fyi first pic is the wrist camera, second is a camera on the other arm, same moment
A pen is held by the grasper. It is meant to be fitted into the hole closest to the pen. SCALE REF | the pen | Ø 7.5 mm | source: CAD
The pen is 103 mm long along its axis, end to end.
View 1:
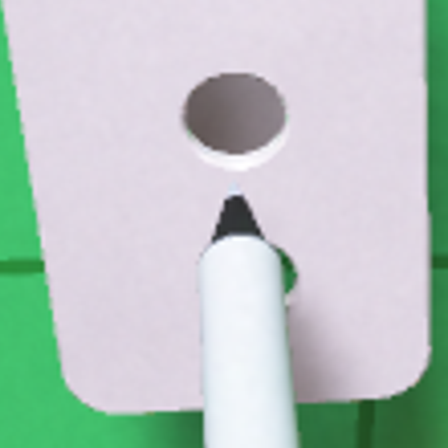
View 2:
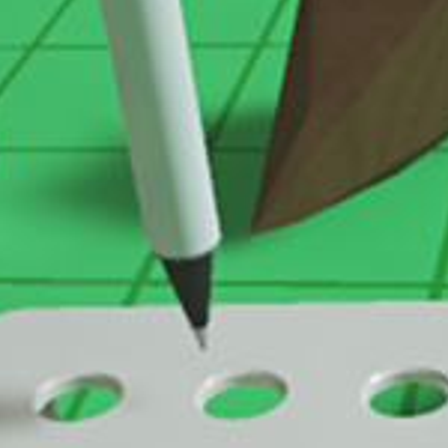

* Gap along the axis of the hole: 5.7 mm
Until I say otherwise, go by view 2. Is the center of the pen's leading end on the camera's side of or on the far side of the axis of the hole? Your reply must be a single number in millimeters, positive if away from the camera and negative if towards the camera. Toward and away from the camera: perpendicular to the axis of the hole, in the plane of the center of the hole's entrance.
1.2
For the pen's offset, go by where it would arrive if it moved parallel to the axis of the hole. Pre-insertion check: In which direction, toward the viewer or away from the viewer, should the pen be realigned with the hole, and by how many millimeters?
Toward the viewer, 1.2 mm
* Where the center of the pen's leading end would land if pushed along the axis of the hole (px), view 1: [234, 153]
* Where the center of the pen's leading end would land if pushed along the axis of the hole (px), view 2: [211, 392]
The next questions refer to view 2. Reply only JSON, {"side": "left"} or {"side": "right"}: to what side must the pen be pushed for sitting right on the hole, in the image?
{"side": "right"}
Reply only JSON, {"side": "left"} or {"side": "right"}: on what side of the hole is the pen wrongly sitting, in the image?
{"side": "left"}
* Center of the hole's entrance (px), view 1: [235, 121]
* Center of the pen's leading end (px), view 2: [204, 349]
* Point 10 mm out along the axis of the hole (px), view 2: [229, 316]
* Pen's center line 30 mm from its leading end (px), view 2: [156, 95]
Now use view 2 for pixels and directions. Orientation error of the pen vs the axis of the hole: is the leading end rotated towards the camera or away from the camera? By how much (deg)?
Away, 2°
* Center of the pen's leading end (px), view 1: [234, 185]
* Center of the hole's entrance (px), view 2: [241, 394]
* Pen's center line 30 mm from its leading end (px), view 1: [247, 386]
